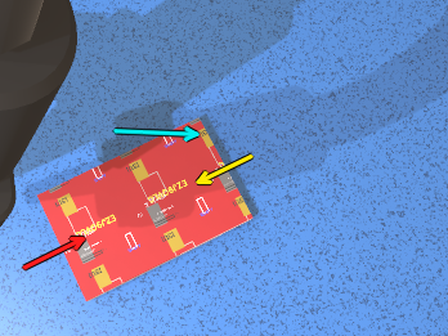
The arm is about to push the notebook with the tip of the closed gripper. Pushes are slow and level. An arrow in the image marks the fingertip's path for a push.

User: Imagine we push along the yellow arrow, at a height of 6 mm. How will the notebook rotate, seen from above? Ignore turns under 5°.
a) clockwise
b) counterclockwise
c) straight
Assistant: c
